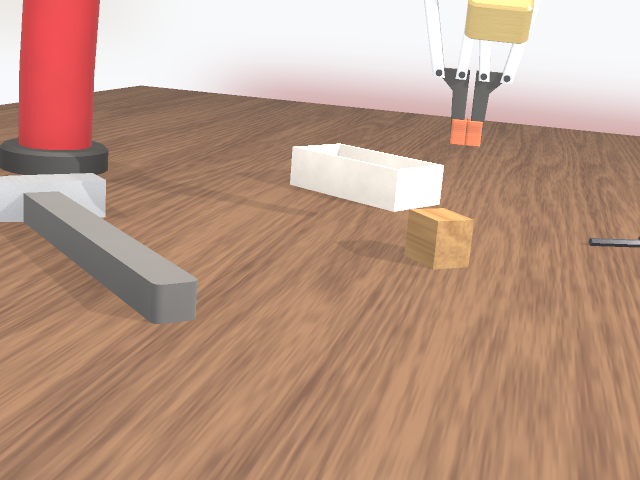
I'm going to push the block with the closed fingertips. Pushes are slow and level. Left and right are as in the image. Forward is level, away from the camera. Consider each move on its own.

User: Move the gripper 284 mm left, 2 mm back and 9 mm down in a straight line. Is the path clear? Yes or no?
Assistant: Yes

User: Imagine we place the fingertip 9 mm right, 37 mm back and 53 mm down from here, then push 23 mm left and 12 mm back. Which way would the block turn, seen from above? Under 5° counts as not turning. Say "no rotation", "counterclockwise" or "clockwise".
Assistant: counterclockwise

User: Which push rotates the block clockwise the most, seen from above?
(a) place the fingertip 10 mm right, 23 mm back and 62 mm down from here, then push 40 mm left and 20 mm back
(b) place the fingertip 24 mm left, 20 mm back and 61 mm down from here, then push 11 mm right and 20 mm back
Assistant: (b)

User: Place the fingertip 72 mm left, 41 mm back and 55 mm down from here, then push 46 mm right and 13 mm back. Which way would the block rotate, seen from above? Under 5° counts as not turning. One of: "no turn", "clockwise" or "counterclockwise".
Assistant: clockwise

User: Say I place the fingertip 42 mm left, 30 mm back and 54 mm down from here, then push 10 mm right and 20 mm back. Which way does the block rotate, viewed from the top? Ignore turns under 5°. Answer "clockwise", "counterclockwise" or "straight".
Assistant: counterclockwise

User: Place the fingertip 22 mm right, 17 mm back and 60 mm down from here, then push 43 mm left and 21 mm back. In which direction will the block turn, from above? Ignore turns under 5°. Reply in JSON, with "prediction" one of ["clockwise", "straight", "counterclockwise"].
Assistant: {"prediction": "counterclockwise"}

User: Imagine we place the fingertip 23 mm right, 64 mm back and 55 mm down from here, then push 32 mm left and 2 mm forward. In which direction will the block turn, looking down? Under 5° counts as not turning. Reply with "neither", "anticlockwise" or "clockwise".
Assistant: clockwise

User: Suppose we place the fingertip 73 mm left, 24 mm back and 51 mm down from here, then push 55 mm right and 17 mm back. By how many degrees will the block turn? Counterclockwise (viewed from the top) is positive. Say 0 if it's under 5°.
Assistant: -32

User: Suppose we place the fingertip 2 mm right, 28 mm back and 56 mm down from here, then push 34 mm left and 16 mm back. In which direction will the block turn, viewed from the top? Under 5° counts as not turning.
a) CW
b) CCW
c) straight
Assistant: b

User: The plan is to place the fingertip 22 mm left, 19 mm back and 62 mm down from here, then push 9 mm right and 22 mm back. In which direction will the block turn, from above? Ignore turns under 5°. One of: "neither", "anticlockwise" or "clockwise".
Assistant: clockwise
